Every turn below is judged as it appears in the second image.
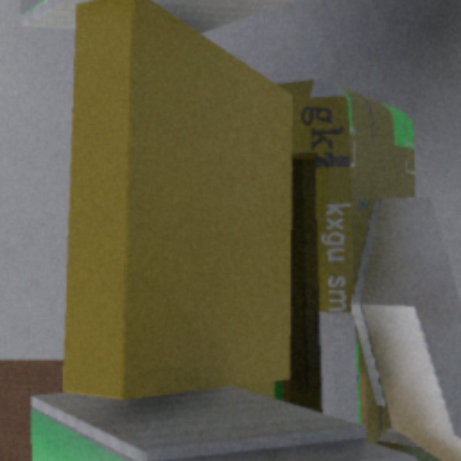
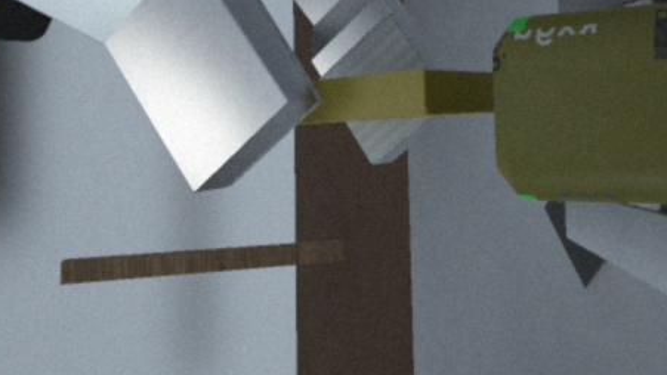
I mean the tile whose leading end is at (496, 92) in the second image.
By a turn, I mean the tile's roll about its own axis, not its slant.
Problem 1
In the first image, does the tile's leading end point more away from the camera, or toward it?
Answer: Away
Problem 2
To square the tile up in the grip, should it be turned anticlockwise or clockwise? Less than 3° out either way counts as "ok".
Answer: ok
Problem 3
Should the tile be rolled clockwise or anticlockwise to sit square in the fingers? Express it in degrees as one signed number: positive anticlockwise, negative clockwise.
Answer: 0
